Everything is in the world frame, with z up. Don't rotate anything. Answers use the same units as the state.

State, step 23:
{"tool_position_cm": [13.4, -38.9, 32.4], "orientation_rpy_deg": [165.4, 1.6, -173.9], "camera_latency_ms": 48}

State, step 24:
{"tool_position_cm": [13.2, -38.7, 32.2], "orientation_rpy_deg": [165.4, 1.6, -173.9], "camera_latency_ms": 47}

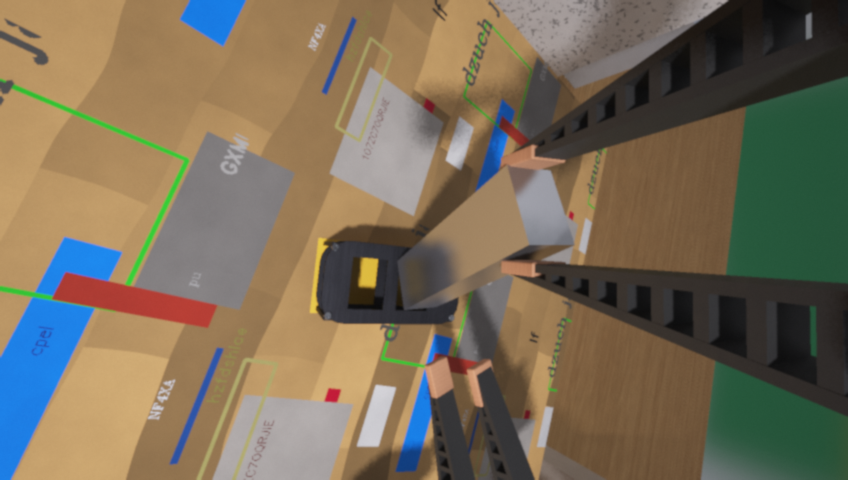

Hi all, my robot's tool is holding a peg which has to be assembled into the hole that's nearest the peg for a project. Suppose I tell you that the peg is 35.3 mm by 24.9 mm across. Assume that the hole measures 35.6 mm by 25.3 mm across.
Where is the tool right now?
[13.2, -38.7, 32.2]
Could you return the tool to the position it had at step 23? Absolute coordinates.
[13.4, -38.9, 32.4]
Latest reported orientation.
[165.4, 1.6, -173.9]
